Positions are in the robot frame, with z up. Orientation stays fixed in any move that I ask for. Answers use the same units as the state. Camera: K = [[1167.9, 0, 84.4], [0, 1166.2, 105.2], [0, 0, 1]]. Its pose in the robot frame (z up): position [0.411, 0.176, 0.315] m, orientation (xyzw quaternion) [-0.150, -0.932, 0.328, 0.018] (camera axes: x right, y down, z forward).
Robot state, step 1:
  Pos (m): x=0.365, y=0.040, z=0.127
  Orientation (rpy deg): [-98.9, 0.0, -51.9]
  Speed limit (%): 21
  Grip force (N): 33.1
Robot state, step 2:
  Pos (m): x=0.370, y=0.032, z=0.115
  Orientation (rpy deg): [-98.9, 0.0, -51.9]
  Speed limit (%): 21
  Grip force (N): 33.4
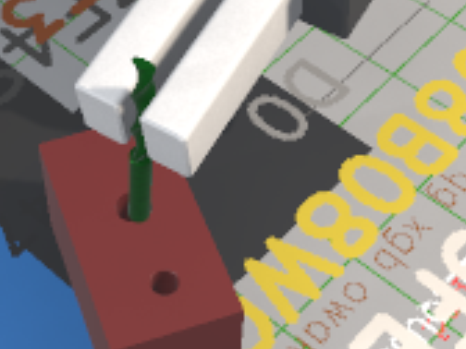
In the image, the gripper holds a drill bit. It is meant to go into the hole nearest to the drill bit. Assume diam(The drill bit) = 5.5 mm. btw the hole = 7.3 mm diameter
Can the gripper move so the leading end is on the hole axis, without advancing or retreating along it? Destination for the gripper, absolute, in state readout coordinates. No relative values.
x=0.366, y=0.037, z=0.115

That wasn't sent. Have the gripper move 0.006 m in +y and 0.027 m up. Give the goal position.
x=0.370, y=0.038, z=0.142
